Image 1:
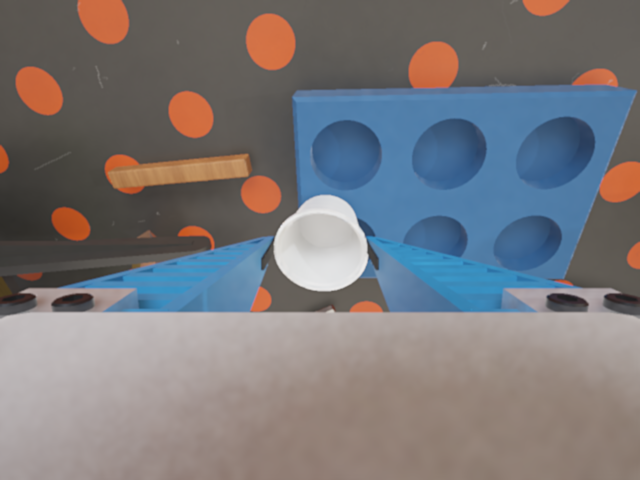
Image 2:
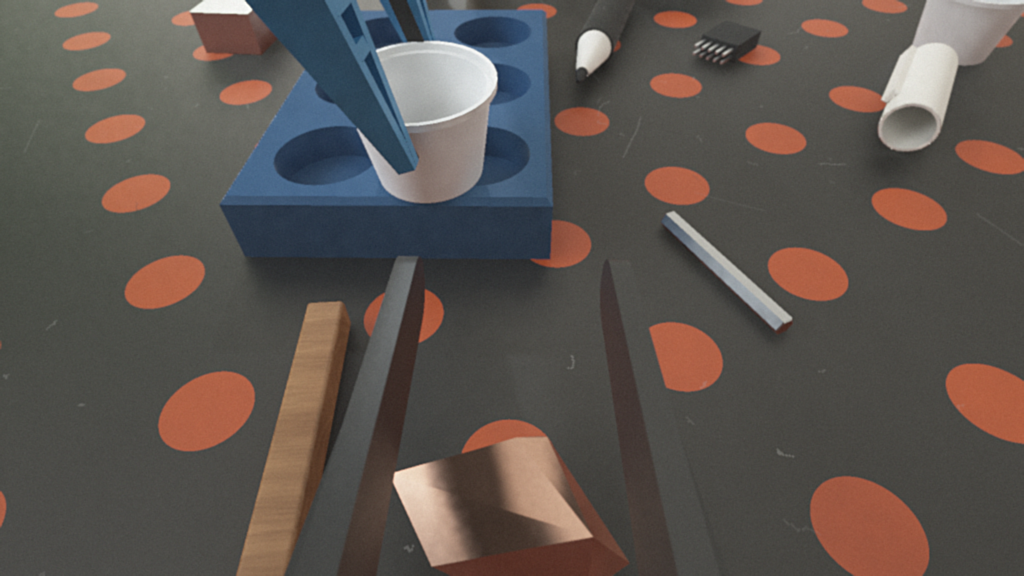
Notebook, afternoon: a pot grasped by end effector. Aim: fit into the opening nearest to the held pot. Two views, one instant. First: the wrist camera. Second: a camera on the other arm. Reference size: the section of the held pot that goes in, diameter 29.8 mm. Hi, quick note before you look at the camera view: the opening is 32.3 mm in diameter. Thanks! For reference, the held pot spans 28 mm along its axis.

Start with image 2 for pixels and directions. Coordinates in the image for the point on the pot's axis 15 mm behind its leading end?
(424, 124)
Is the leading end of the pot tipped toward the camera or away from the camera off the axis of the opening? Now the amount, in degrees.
3° away
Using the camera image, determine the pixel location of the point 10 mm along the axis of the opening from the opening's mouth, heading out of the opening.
(474, 124)
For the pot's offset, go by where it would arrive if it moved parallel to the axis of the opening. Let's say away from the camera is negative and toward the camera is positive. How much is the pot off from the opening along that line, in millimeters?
+7.2 mm
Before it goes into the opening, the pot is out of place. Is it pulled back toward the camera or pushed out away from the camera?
Pulled back
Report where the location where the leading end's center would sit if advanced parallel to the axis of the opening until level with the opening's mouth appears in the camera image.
(431, 171)
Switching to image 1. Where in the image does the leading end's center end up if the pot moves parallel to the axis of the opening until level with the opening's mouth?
(326, 222)
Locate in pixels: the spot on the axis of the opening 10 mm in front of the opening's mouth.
(345, 254)
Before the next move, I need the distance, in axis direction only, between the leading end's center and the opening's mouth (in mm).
1.1
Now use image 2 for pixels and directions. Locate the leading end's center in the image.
(431, 168)
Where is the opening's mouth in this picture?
(476, 154)
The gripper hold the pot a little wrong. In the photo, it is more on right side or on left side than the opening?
Left side
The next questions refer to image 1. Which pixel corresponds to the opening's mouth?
(344, 244)
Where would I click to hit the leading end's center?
(326, 223)
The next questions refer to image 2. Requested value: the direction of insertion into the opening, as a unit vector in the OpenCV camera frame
[0.02, 0.69, 0.72]
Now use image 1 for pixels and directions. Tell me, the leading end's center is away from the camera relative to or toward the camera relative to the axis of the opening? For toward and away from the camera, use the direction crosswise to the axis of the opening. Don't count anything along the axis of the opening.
toward
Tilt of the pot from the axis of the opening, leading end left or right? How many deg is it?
3° right
